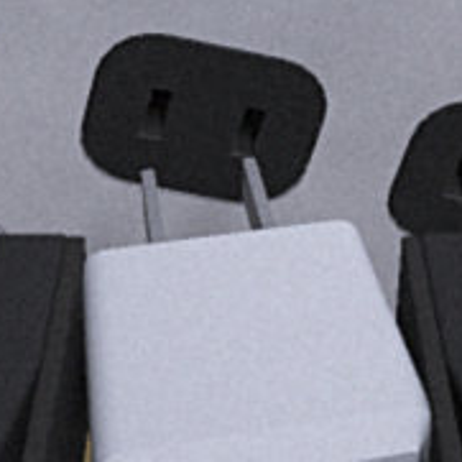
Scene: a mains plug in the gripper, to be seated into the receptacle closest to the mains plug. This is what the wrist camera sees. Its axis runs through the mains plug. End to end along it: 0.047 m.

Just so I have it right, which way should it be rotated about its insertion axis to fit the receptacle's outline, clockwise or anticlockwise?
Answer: Clockwise
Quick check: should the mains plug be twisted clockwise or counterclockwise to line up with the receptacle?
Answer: clockwise
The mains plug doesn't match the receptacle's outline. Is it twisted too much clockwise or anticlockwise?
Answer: anticlockwise
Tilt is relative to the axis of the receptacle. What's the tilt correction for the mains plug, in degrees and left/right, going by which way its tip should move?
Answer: 9.0° right
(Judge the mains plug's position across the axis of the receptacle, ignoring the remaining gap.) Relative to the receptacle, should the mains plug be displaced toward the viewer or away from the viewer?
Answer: Toward the viewer
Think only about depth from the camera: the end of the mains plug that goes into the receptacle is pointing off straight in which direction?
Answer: Away from the camera
